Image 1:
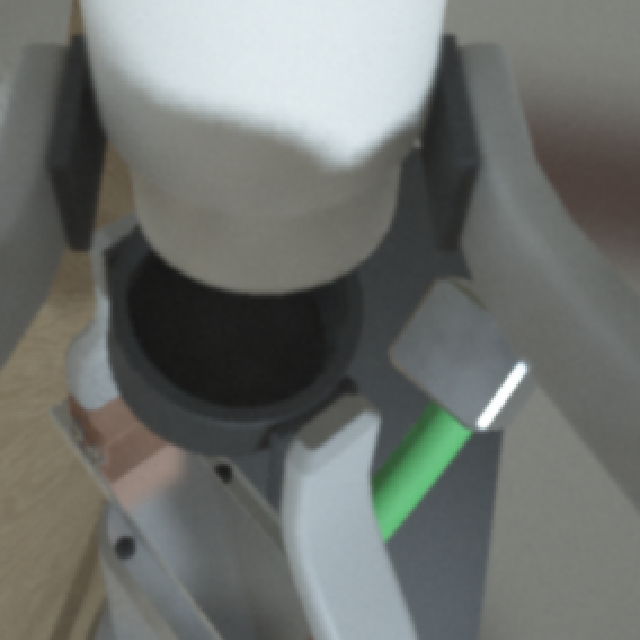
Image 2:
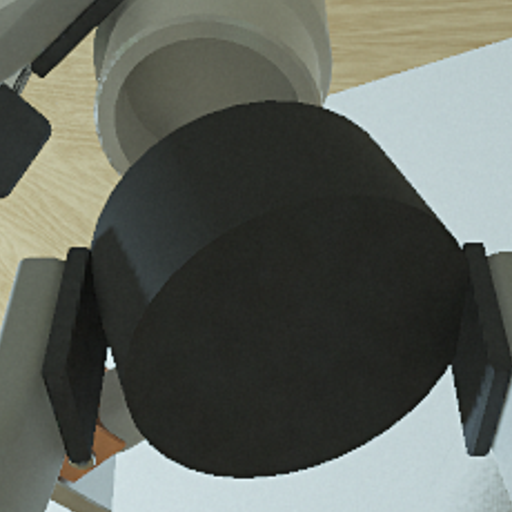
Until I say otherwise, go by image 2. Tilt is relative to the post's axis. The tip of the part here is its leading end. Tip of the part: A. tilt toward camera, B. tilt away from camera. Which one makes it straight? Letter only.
A
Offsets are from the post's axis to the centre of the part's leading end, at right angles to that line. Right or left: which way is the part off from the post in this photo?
It's off to the right.
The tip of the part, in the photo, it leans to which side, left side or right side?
left
